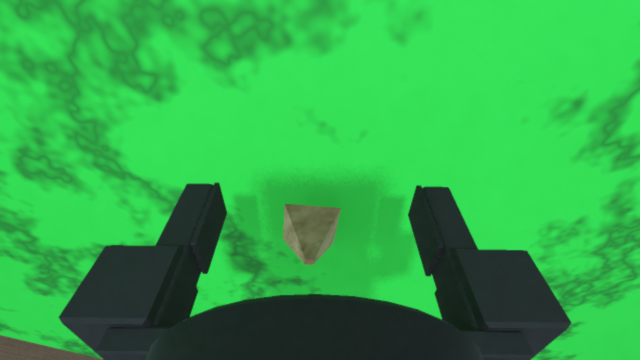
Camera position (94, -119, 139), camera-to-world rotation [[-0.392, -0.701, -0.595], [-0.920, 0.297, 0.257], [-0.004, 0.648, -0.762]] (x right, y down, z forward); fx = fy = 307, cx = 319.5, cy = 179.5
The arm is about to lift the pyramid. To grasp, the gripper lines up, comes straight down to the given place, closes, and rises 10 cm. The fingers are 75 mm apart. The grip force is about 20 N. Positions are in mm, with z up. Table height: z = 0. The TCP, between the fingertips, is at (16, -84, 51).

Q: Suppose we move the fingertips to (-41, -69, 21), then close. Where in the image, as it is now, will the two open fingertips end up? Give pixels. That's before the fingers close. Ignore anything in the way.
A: (268, 234) and (394, 236)

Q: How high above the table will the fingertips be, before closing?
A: 21 mm

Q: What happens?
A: A finger catches its edge, and pushes it aside.

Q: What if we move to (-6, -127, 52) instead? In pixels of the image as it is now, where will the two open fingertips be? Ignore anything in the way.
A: (344, 206) and (530, 209)

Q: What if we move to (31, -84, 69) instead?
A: (183, 206) and (414, 209)

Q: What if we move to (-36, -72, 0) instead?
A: (274, 203) and (392, 204)

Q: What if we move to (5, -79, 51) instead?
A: (228, 218) and (404, 220)

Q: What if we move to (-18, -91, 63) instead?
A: (275, 266) and (450, 268)

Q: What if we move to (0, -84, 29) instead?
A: (253, 189) and (408, 191)

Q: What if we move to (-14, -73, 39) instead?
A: (245, 228) and (397, 230)

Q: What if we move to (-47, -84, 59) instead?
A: (292, 294) and (442, 295)
